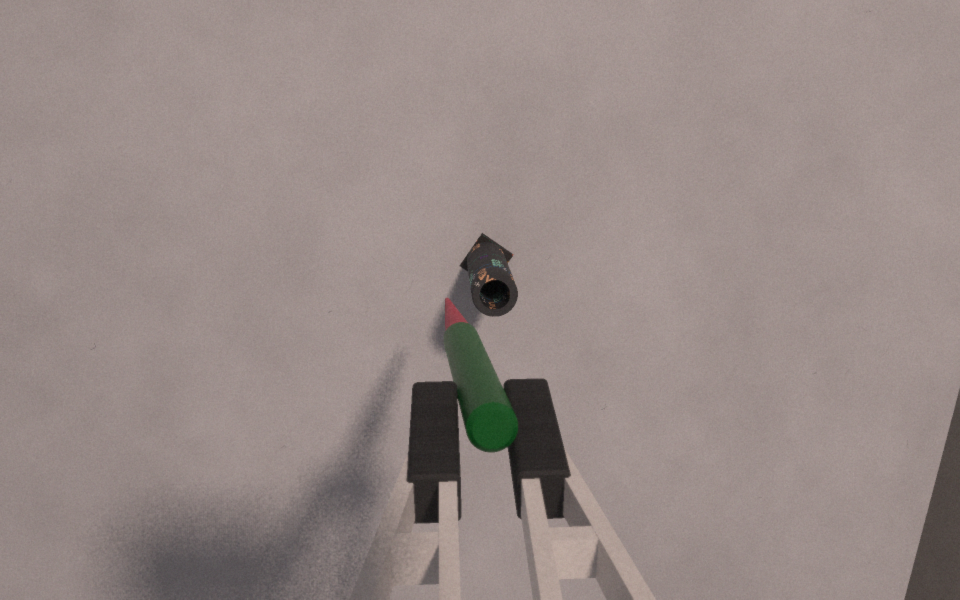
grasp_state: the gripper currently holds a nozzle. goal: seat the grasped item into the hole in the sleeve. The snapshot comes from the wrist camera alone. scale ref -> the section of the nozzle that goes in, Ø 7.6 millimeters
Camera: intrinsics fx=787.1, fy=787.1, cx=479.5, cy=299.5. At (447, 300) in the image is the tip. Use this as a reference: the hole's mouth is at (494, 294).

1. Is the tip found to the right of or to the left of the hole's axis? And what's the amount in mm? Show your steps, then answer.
Tip at (447, 300), hole at (494, 294)
Gap along the axis ≈ 11.4 mm
Pushed straight in, it lands at (446, 291)
Its miss has a component of 47.9 px to the left
Scale that way ≈ 3.04 px/mm
Offset = 47.9 / 3.04 = 15.8 mm
Answer: 15.8 mm left
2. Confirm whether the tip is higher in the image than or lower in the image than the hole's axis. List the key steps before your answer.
Tip at (447, 300), hole at (494, 294)
Gap along the axis ≈ 11.4 mm
Pushed straight in, it lands at (446, 291)
Its miss has a component of 3.9 px toward the top of the picture
Scale that way ≈ 2.95 px/mm
Offset = 3.9 / 2.95 = 1.3 mm
Answer: higher
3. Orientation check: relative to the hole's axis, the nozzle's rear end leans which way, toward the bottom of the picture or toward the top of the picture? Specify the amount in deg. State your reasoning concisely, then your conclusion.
Tip at (447, 300)
50 mm back along its center line: (459, 335)
If it were straight, that would be at (448, 349)
The difference has a component of 13.1 px toward the top of the picture
At about 3.78 px/mm, that's 13.1 / 3.78 = 3.5 mm
Its rear end leans asin(3.5 / 50) = 4° that way, so its tip points toward the bottom of the picture
Answer: 4° up
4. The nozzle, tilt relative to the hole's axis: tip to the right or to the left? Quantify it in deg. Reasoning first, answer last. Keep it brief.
Tip at (447, 300)
50 mm back along its center line: (459, 335)
If it were straight, that would be at (448, 349)
The difference has a component of 11.7 px to the right
At about 3.96 px/mm, that's 11.7 / 3.96 = 3.0 mm
Its rear end leans asin(3.0 / 50) = 3° that way, so its tip points to the left
Answer: 3° left
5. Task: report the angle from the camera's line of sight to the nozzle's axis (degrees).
11
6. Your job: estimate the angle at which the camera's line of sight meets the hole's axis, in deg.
15
